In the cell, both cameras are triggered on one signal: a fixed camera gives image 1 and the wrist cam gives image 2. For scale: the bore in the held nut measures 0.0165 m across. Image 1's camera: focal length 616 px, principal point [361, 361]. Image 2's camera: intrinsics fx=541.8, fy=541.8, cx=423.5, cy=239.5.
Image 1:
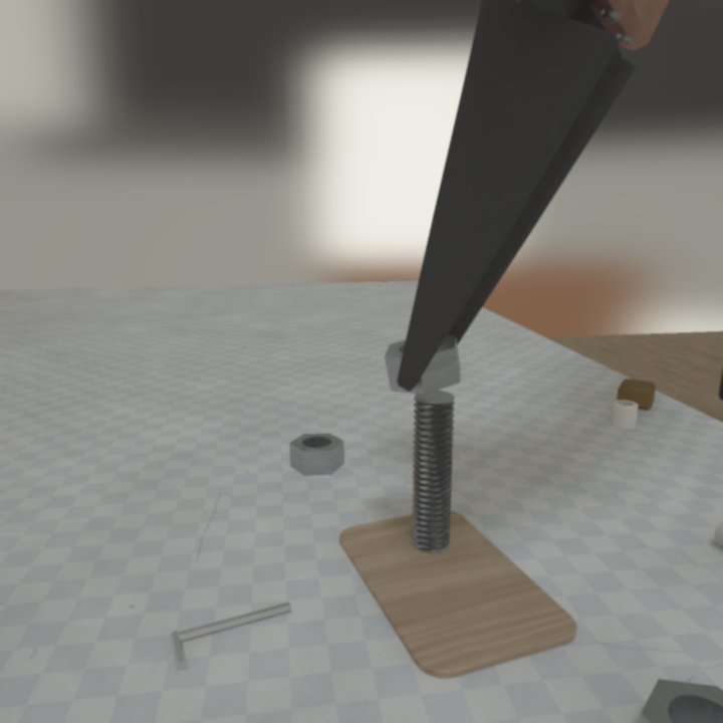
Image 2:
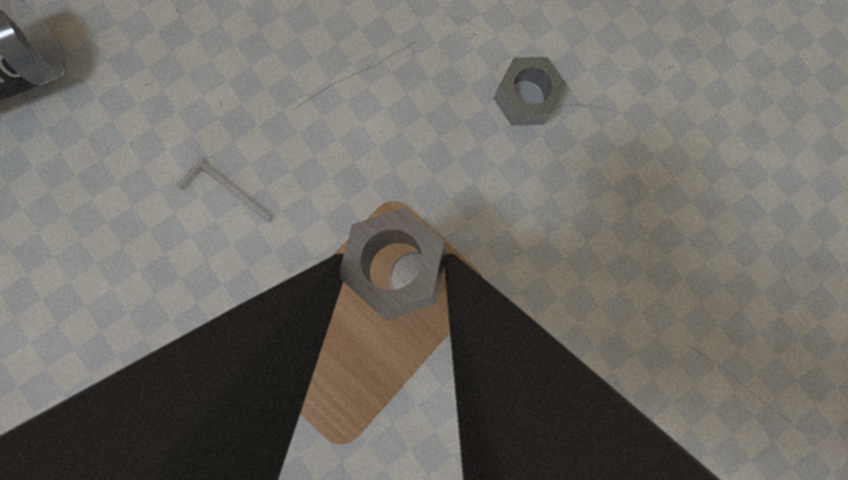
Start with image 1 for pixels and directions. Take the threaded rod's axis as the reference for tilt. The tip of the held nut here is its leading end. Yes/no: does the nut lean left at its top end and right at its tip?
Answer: yes
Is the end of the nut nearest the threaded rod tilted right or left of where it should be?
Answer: right
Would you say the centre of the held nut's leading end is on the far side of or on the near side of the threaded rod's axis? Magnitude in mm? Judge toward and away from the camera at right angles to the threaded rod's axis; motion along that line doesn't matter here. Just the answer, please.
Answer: 4.4 mm to the near side
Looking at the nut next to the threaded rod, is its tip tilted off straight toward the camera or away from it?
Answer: Its tip is tilted off away from the camera.
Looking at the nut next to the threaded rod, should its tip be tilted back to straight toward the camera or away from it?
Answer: Its tip should be tilted back toward the camera.
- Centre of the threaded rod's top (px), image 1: [434, 395]
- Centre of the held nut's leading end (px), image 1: [426, 379]
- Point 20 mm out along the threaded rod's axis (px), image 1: [435, 344]
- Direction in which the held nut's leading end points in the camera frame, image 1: [0.19, 0.94, 0.30]
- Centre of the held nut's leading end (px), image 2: [398, 270]
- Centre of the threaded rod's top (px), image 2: [415, 277]
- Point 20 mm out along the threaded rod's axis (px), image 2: [417, 271]
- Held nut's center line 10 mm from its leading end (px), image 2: [393, 262]
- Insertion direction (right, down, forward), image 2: [-0.05, 0.15, 0.99]
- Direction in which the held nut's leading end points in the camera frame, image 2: [0.09, 0.28, 0.96]
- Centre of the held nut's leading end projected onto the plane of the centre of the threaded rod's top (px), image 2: [398, 272]
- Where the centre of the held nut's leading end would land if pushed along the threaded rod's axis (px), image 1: [426, 398]
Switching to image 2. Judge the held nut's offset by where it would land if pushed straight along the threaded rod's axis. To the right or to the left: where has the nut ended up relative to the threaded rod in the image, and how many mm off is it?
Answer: To the left, 5.3 mm
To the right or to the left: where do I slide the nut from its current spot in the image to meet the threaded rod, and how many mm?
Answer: To the right, 5.3 mm
